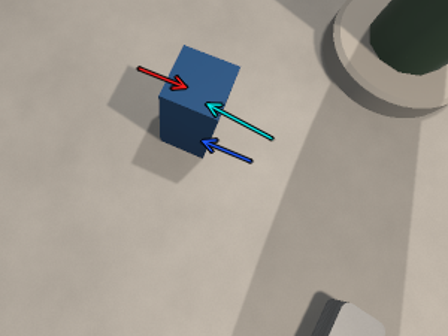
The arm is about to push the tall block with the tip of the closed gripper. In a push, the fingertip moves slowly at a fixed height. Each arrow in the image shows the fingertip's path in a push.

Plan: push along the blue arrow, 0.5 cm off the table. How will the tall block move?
It slides, and turns clockwise by about 25° (seen from above).
